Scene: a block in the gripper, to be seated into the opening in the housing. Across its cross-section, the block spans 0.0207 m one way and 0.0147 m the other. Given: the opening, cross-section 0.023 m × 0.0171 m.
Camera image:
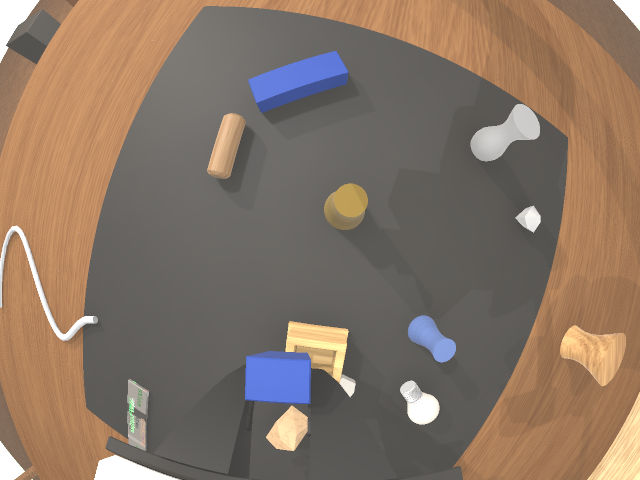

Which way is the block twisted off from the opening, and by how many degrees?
Counterclockwise, 6°
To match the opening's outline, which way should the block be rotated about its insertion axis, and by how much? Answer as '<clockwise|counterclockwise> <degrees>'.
clockwise 6
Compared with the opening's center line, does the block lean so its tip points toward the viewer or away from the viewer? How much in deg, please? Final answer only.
22 deg away
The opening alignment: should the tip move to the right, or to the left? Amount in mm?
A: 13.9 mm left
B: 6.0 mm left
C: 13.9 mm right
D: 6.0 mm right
C
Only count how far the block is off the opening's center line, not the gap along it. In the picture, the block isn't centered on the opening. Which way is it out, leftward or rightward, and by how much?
Leftward, 13.9 mm
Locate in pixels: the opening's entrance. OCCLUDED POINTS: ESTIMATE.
(314, 362)
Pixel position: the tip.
(288, 365)
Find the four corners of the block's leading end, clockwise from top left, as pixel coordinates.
(270, 351), (306, 353), (306, 377), (269, 376)
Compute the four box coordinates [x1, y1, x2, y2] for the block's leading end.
[269, 351, 306, 377]
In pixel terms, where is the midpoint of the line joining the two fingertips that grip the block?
(284, 368)
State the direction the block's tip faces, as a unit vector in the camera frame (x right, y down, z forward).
[-0.06, 0.38, 0.92]
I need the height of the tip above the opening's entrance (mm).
7.3
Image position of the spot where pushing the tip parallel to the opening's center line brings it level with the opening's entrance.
(289, 359)
